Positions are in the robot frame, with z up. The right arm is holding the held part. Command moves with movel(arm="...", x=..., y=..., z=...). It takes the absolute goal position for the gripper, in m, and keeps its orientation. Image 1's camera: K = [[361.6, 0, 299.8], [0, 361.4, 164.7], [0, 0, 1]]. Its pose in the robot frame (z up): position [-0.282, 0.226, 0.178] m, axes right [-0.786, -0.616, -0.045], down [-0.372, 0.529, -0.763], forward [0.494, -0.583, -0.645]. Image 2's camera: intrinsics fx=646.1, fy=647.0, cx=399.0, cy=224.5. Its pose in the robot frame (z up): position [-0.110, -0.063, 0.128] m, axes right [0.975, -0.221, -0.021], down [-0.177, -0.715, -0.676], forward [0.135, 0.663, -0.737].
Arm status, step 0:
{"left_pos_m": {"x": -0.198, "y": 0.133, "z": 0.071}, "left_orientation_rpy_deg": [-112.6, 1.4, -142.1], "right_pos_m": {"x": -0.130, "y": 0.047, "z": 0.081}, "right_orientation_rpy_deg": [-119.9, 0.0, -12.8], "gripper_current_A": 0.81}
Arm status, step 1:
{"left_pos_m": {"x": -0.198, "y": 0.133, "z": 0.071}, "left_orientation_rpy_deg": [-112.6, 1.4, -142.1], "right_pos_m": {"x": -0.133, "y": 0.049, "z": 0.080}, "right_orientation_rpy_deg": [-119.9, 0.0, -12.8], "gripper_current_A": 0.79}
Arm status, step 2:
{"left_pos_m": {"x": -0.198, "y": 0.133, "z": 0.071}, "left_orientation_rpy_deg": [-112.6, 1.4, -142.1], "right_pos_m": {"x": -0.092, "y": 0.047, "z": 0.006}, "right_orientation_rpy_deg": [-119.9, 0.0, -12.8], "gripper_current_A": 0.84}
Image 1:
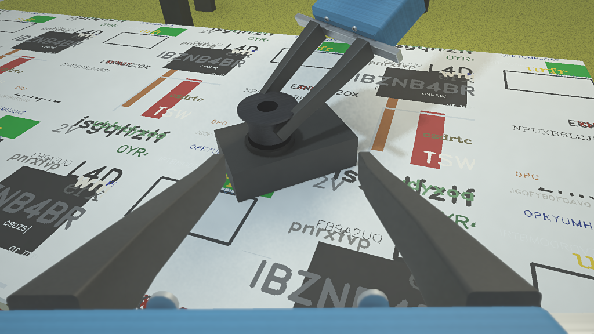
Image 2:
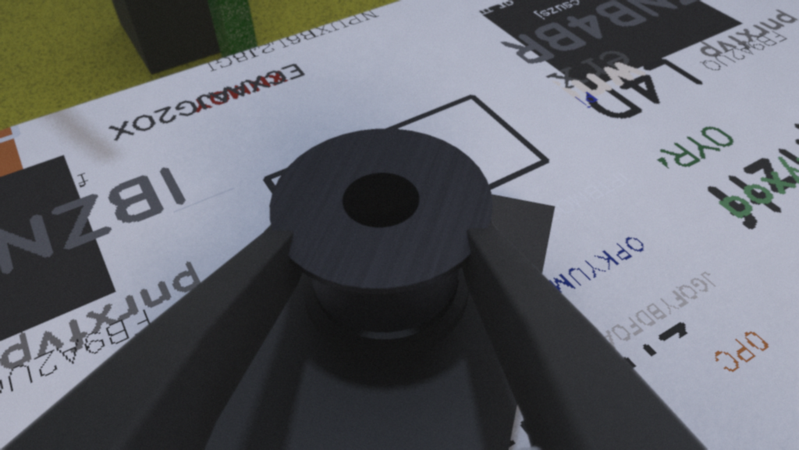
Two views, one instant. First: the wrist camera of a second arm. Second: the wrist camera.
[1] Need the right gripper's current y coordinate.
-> 0.047
